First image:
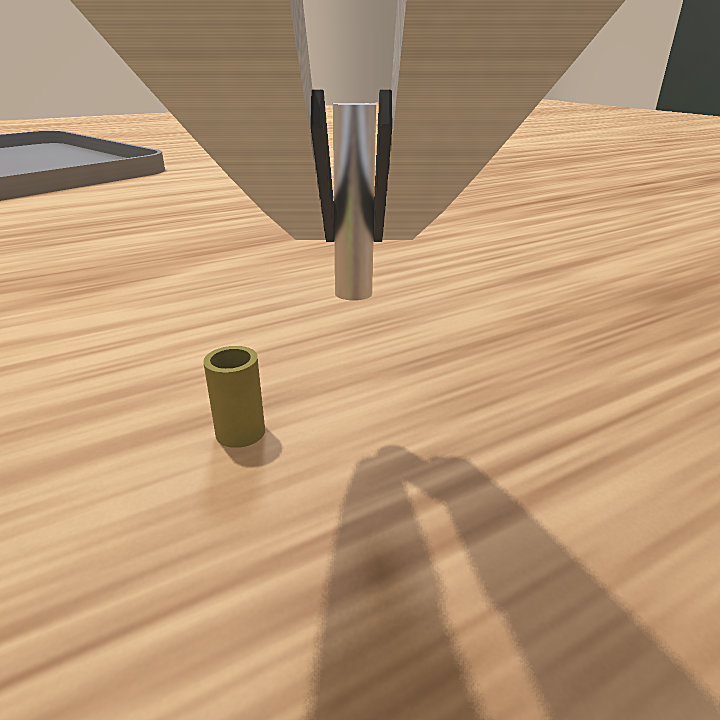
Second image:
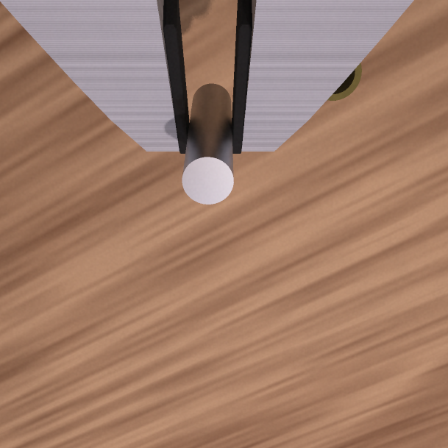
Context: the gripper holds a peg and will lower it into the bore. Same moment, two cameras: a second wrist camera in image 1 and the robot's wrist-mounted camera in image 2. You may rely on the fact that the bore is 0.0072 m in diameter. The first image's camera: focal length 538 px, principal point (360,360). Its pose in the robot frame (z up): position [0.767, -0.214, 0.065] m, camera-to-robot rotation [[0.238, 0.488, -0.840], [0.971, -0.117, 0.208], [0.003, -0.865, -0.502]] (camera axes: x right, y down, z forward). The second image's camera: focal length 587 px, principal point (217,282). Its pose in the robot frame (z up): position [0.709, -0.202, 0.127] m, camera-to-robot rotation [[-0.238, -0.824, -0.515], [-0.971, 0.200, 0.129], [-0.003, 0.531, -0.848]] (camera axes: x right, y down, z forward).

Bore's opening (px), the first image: (230,358)

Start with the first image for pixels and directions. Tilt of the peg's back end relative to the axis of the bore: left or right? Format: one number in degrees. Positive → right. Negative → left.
1
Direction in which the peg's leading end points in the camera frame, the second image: [0.01, -0.58, 0.82]
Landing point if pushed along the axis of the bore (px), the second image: (212,85)

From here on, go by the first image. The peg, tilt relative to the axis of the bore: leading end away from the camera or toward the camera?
Toward
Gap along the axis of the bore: 11.8 mm
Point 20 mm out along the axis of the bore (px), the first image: (216,251)
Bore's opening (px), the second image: (335,74)
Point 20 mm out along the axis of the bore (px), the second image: (357,104)
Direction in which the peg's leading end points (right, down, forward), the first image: [-0.01, 0.89, 0.45]
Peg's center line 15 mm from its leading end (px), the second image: (210,137)

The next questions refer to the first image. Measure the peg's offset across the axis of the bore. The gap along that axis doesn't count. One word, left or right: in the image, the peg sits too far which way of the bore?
right
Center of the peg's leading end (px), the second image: (211,103)
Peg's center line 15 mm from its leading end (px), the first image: (354,205)
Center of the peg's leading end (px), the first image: (353,293)
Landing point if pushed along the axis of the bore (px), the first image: (353,353)
